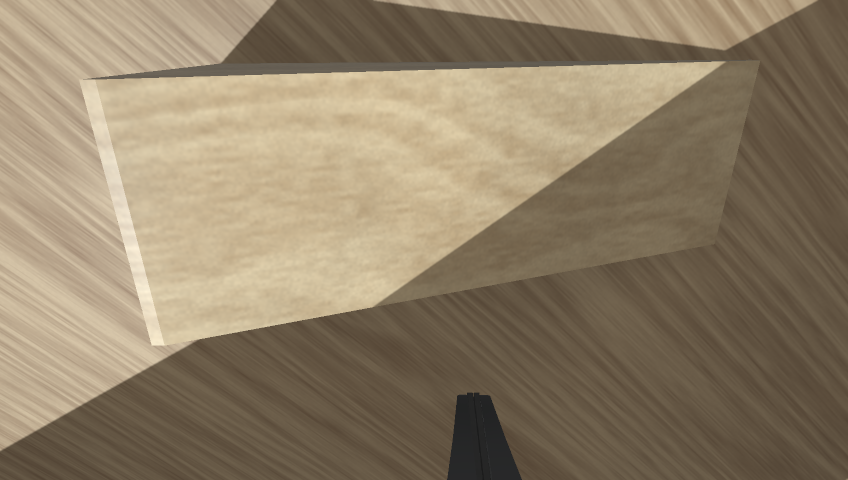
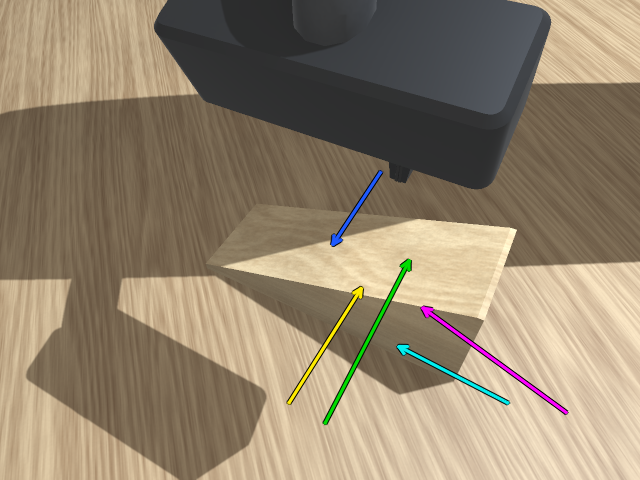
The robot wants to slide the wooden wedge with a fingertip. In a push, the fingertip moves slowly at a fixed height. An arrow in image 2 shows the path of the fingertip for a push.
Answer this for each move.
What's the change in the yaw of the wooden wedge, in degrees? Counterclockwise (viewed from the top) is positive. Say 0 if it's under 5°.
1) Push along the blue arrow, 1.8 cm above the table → 22
